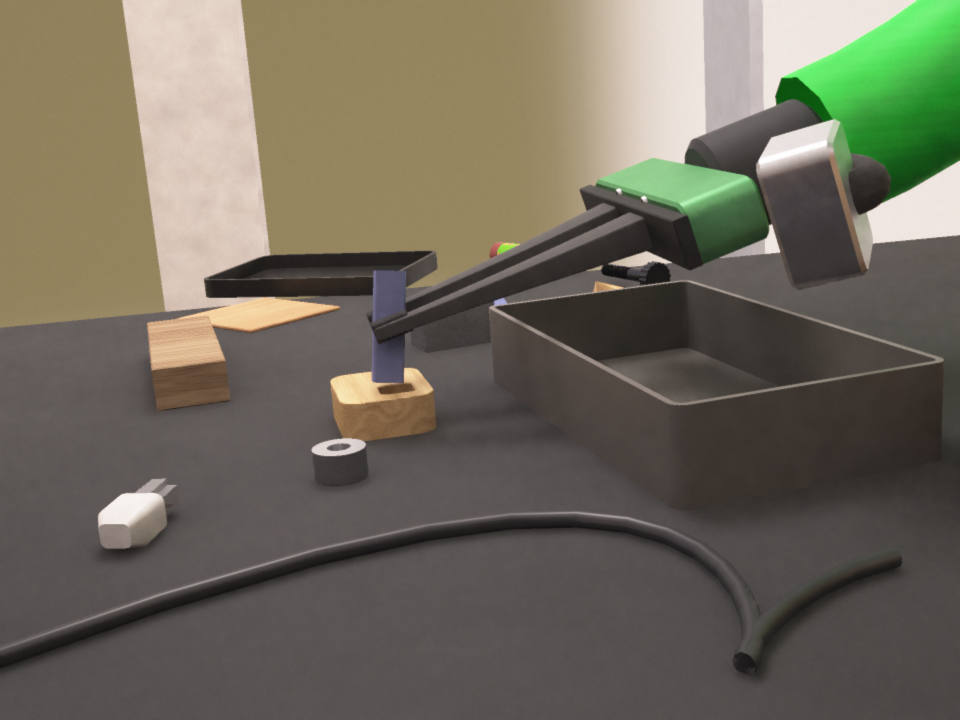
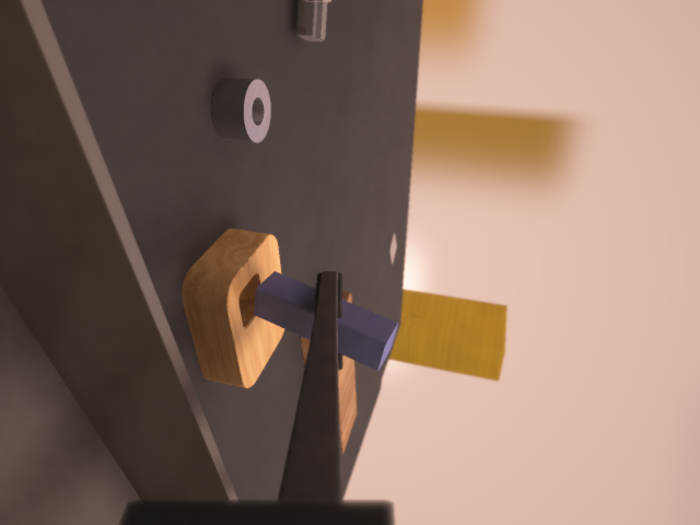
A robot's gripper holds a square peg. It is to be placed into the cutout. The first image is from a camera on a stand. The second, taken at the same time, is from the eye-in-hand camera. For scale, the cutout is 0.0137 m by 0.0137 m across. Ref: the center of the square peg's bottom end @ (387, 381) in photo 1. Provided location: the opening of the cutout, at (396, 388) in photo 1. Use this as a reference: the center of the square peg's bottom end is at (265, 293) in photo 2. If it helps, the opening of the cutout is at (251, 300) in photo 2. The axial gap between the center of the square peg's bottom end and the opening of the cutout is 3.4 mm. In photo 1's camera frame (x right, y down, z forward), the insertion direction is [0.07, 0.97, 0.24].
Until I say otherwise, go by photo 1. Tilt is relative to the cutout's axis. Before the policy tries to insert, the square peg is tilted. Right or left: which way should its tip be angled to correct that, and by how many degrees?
Right, 6 degrees
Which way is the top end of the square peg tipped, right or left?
It's tipped right.
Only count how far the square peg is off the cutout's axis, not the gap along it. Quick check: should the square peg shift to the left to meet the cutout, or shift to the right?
It should shift to the right.
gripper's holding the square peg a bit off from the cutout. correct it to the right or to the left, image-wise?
to the right
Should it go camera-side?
No.
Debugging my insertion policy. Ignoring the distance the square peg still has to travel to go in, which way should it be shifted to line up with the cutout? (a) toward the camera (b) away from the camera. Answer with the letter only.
b
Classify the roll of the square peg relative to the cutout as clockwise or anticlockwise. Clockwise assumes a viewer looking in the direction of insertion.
Clockwise
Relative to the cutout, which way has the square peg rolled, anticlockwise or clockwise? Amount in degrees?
4° clockwise
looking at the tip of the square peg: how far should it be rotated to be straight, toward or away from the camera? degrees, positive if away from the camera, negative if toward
+11°
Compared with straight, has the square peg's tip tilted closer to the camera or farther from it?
Closer to the camera.
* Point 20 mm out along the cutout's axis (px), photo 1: (392, 339)
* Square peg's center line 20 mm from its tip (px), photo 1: (388, 331)
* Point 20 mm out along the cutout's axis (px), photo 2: (309, 311)
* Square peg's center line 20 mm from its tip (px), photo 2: (319, 316)
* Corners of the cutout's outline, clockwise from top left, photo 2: (257, 271), (263, 304), (244, 330), (238, 297)
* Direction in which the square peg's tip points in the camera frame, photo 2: [-0.90, -0.36, 0.24]
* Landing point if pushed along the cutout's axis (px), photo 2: (255, 291)
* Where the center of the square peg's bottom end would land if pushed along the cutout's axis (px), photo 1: (388, 390)
